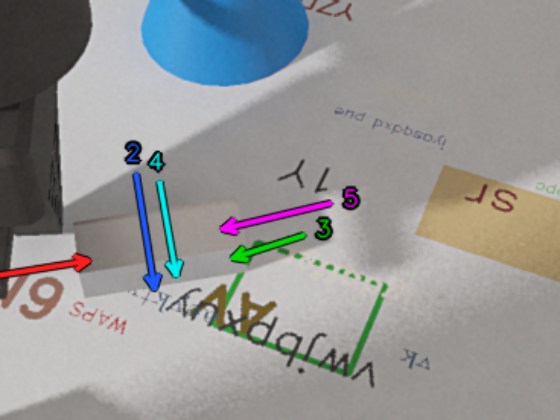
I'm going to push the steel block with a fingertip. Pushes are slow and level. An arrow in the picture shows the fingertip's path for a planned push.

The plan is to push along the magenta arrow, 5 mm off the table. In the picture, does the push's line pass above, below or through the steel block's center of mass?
Through it

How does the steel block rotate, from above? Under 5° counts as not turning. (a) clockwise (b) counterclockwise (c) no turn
c
